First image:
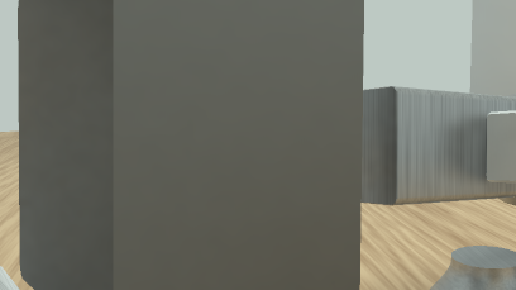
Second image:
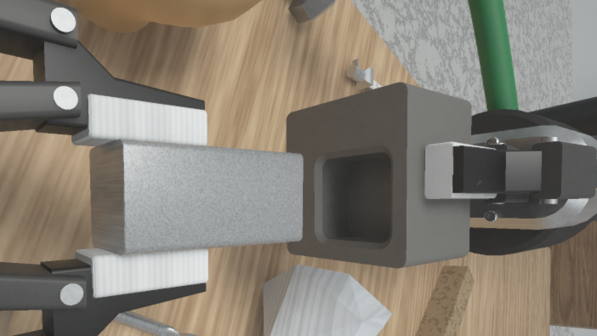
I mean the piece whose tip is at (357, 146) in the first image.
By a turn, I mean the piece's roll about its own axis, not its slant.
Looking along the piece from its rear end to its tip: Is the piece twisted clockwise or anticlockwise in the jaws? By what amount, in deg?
0.0°

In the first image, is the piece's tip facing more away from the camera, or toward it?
toward
